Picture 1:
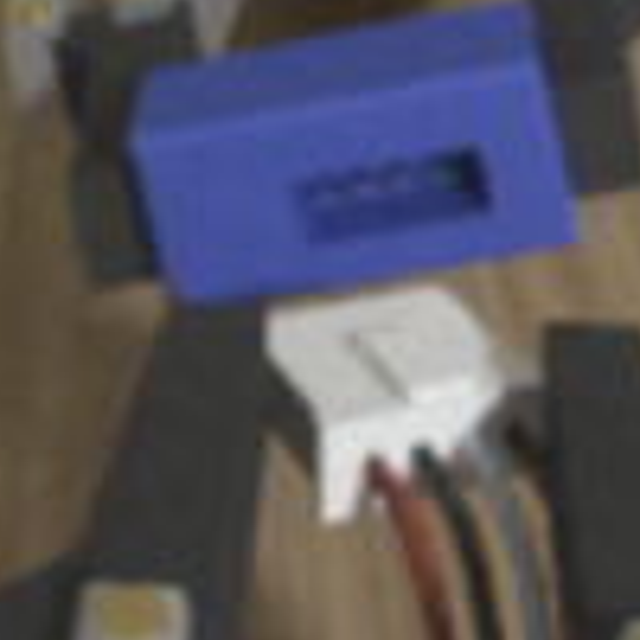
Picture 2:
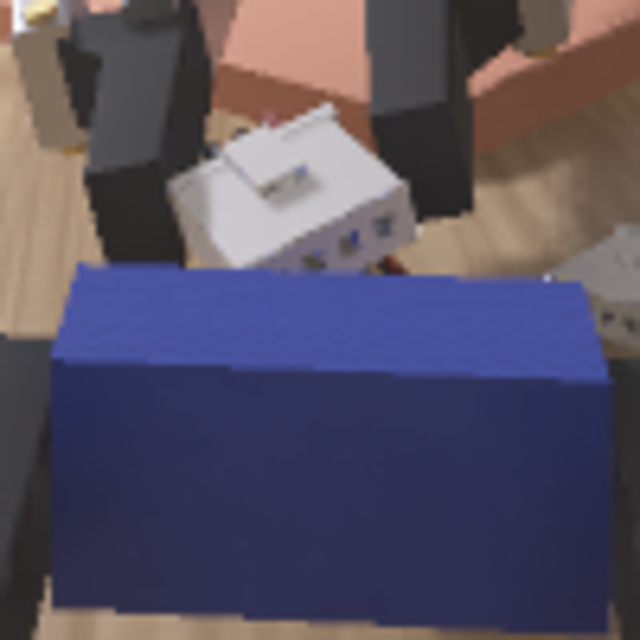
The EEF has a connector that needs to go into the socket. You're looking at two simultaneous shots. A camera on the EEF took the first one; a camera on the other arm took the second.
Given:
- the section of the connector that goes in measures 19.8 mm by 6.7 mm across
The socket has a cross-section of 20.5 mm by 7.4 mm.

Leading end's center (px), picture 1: (344, 339)
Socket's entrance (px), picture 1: (390, 197)
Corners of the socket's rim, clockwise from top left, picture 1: (285, 182), (479, 144), (495, 212), (302, 249)
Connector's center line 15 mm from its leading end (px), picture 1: (420, 422)
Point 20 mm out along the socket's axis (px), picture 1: (391, 315)
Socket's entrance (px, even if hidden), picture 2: (283, 387)
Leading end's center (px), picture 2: (331, 254)
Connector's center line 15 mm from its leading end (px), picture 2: (268, 189)
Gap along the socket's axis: 22.8 mm
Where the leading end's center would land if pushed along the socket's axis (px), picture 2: (332, 384)
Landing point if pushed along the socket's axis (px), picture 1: (348, 201)

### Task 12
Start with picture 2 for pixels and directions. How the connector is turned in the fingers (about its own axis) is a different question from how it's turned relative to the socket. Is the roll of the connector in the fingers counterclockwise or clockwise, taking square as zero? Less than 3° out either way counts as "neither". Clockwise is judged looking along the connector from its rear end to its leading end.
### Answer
neither

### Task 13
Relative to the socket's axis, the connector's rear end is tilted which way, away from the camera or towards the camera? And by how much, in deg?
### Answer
Towards, 1°

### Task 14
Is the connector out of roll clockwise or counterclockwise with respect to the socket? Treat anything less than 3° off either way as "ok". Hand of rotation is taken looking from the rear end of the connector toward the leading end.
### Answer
Clockwise

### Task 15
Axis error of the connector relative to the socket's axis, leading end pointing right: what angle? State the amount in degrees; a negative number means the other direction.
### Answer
27

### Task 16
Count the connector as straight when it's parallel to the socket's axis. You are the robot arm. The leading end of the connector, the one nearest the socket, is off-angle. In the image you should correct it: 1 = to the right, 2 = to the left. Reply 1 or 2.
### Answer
2
